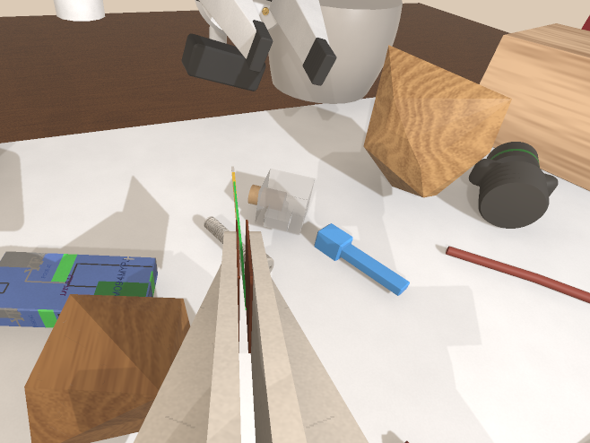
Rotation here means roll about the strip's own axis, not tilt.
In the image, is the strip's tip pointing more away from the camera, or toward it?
away

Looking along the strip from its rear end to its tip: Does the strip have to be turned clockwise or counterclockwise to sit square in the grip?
clockwise

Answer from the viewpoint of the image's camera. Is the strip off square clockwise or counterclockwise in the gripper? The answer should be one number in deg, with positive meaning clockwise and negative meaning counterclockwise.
-4
